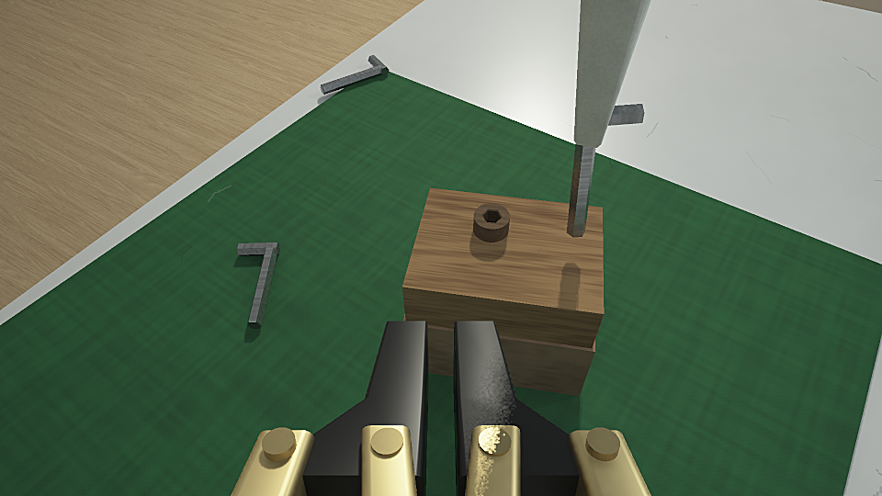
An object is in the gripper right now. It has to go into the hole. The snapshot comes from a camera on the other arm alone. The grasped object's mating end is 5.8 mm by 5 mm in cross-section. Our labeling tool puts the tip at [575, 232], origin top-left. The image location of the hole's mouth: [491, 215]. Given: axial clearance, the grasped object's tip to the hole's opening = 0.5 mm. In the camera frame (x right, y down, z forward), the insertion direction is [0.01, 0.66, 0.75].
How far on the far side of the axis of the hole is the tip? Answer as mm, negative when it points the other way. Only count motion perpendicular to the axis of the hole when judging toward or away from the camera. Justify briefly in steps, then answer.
Tip at [575, 232], hole at [491, 215]
Gap along the axis ≈ 0.5 mm
Pushed straight in, it lands at [575, 234]
Its miss has a component of 6.1 px nearer to the camera
Scale that way ≈ 2.25 px/mm
Offset = 6.1 / 2.25 = 2.7 mm
=> -2.7

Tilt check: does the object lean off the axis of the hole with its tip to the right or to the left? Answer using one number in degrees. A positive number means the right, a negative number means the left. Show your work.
Tip at [575, 232]
30 mm back along its center line: [585, 148]
If it were straight, that would be at [593, 157]
The difference has a component of 8.8 px to the left
At about 3.72 px/mm, that's 8.8 / 3.72 = 2.4 mm
Its top leans asin(2.4 / 30) = 5° that way, so its tip points to the right
=> 5

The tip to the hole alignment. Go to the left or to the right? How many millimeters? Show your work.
Tip at [575, 232], hole at [491, 215]
Gap along the axis ≈ 0.5 mm
Pushed straight in, it lands at [575, 234]
Its miss has a component of 85.4 px to the right
Scale that way ≈ 3.18 px/mm
Offset = 85.4 / 3.18 = 26.9 mm
=> 26.9 mm left

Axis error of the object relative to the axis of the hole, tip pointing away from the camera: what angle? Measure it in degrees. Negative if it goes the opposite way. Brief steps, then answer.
Tip at [575, 232]
30 mm back along its center line: [585, 148]
If it were straight, that would be at [593, 157]
The difference has a component of 9.2 px further from the camera
At about 2.27 px/mm, that's 9.2 / 2.27 = 4.1 mm
Its top leans asin(4.1 / 30) = 8° that way, so its tip points nearer to the camera
=> -8

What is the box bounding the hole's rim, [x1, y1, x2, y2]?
[482, 209, 500, 222]

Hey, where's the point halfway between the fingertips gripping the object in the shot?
[588, 138]

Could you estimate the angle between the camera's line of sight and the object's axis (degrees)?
52

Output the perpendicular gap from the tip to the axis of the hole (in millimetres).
27.0
